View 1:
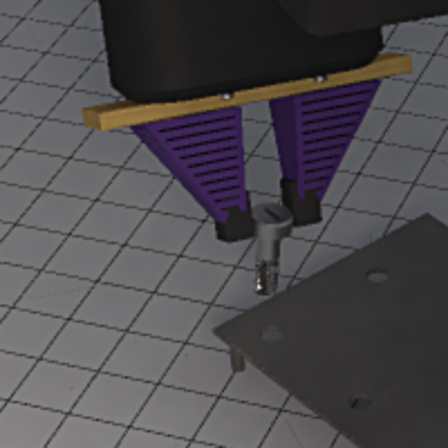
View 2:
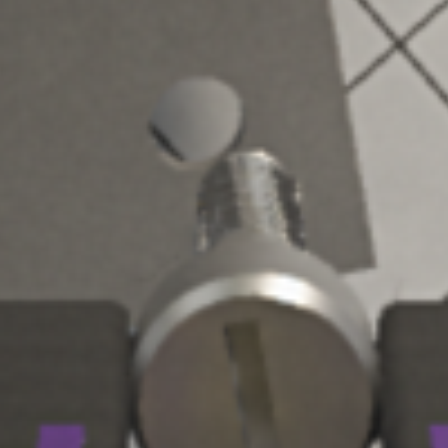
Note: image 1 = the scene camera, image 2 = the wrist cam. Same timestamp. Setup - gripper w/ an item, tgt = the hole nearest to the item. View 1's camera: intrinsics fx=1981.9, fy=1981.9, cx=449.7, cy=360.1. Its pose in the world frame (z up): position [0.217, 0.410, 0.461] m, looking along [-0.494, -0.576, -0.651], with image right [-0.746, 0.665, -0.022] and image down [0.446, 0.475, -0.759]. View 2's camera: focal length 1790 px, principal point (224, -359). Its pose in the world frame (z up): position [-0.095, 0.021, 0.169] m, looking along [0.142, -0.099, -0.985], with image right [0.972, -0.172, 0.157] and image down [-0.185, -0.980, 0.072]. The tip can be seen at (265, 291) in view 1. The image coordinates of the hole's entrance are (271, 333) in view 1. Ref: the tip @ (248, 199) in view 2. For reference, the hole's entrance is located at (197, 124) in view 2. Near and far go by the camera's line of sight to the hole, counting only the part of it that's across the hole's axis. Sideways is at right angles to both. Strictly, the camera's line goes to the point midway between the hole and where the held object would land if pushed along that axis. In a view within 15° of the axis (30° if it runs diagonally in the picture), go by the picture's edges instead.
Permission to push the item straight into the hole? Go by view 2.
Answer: No. Swing the item's rear end 8° right and 4° away from the camera, pivoting on its tip. Move the item 1 mm left. Then push it straight in.

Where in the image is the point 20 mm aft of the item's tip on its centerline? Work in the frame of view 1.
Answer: (268, 242)

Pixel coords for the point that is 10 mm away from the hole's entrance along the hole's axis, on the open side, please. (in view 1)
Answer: (269, 311)

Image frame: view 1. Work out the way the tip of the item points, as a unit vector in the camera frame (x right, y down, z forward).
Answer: [-0.11, 0.80, 0.58]

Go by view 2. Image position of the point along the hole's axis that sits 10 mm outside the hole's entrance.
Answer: (215, 165)

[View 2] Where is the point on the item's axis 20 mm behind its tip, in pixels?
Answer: (252, 317)

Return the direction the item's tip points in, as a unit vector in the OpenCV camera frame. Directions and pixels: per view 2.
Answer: [0.00, -0.07, 1.00]

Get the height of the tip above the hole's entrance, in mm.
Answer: 20

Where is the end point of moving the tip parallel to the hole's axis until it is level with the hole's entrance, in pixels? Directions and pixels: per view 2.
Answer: (209, 113)

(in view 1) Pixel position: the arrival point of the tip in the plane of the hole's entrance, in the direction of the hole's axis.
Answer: (270, 336)
